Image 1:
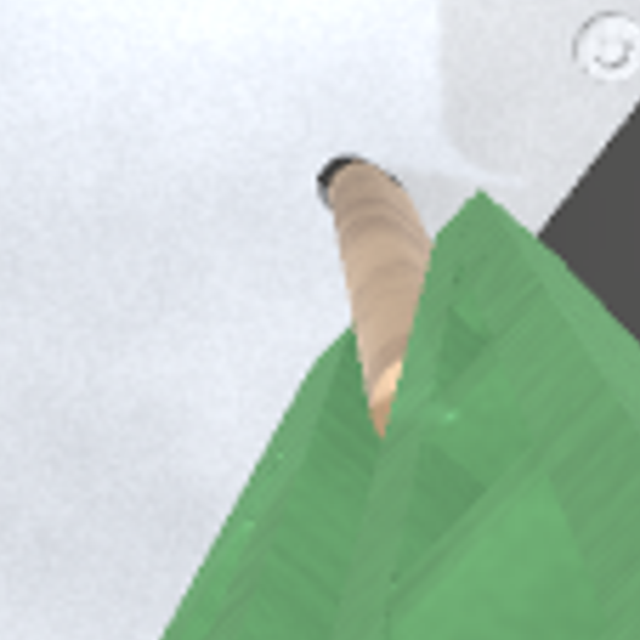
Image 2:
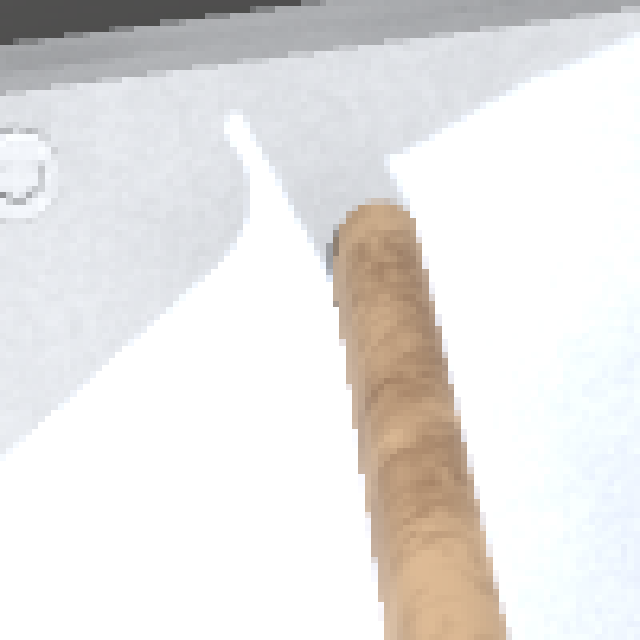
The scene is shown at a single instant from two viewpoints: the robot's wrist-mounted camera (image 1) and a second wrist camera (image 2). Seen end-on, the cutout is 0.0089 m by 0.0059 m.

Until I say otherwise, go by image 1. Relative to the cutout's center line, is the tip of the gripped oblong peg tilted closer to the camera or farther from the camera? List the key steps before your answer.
If it were straight, the gripped oblong peg would be seen about 20° from end-on
It's seen about 9° from end-on
Its rear end leans 20 - 9 = 11° closer to the camera, so its tip points farther from the camera
=> farther
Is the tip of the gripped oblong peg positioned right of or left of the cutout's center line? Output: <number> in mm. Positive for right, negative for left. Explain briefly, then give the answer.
Tip at (372, 203), cutout at (362, 194)
Gap along the axis ≈ 0.9 mm
Pushed straight in, it lands at (371, 199)
Its miss has a component of 7.8 px right
Scale that way ≈ 10.94 px/mm
Offset = 7.8 / 10.94 = 0.7 mm
=> 0.7
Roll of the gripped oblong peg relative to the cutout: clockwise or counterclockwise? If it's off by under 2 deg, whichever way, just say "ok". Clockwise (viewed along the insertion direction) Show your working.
Across its tip, its midline runs from (351, 226) to (392, 180)
Matched to the cutout, that would run from (354, 228) to (389, 178)
So it's rolled about 6° clockwise
=> clockwise
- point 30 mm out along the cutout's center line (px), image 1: (387, 326)
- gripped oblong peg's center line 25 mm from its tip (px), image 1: (387, 249)
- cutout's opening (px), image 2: (372, 266)
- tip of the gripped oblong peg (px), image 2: (374, 257)
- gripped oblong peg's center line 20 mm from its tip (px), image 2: (401, 402)
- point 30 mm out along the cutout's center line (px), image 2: (494, 428)
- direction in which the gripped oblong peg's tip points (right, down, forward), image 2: [0.13, -0.57, 0.81]
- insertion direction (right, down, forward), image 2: [-0.01, -0.44, 0.90]
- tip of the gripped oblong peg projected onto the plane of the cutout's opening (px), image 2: (371, 253)
